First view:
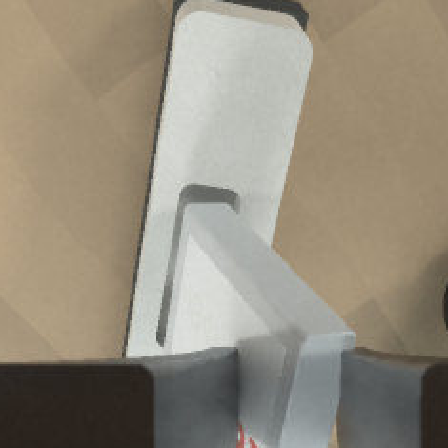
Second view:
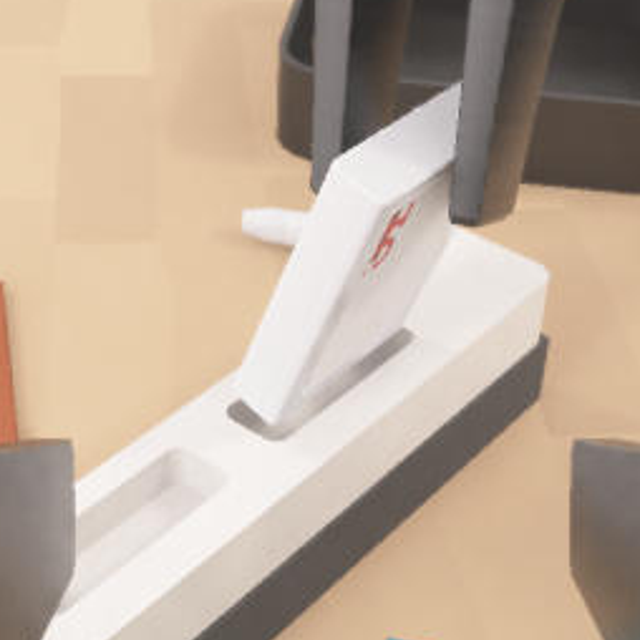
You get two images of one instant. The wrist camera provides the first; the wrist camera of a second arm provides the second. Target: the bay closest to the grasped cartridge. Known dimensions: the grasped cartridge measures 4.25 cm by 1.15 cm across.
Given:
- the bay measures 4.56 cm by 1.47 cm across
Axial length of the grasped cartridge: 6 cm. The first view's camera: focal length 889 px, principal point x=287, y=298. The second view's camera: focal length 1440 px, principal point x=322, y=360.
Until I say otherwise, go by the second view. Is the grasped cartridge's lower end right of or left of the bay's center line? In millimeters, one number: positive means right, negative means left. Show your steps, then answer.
Leading end at x=319, y=356, bay at x=323, y=372
Gap along the axis ≈ 4.4 mm
Pushed straight in, it lands at x=319, y=373
Its miss has a component of 4.5 px left
Scale that way ≈ 5.04 px/mm
Offset = 4.5 / 5.04 = 0.9 mm
=> -0.9
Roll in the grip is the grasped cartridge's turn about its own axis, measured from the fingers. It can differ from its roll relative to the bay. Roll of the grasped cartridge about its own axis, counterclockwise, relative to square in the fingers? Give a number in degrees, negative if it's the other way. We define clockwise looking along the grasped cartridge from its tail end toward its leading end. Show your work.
Across its leading end, its midline runs from x=298, y=337 to x=341, y=375
Square in the fingers, that would run from x=295, y=340 to x=344, y=371
So it's rolled about 12° clockwise
=> -12
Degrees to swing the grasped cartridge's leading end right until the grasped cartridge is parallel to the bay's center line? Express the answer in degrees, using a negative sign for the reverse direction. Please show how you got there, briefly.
Leading end at x=319, y=356
50 mm back along its center line: x=410, y=178
If it were straight, that would be at x=330, y=131
The difference has a component of 80.8 px right
At about 5.78 px/mm, that's 80.8 / 5.78 = 14.0 mm
Its tail end leans asin(14.0 / 50) = 16° that way, so its leading end points left
=> 16
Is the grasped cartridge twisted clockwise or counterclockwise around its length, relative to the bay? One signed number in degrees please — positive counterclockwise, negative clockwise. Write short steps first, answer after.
Across its leading end, its midline runs from x=298, y=337 to x=341, y=375
Matched to the bay, that would run from x=299, y=337 to x=341, y=375
So it's rolled about 1° counterclockwise
=> 1
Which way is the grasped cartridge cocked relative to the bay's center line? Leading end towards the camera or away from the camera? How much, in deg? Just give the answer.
12° away
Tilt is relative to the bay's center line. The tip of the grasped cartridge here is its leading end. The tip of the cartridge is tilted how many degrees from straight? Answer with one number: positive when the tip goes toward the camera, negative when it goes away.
-12°
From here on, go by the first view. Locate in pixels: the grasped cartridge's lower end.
x=194, y=283
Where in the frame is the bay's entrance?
x=196, y=272
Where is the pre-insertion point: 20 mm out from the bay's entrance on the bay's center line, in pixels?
x=199, y=311
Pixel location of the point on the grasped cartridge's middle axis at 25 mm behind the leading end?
x=235, y=335
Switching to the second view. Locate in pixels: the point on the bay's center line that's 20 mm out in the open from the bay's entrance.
x=327, y=290
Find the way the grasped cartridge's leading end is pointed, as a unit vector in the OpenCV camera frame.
[-0.31, 0.60, 0.73]
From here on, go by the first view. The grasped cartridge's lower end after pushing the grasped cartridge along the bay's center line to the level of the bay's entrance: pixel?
x=194, y=274
